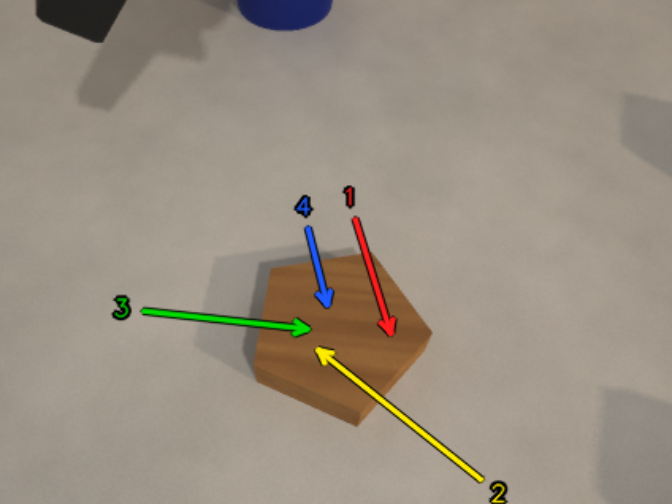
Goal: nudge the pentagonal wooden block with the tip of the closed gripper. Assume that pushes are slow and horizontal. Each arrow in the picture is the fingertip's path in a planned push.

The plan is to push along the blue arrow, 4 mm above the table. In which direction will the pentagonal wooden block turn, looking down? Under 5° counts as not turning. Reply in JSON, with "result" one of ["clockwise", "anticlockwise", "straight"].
{"result": "straight"}
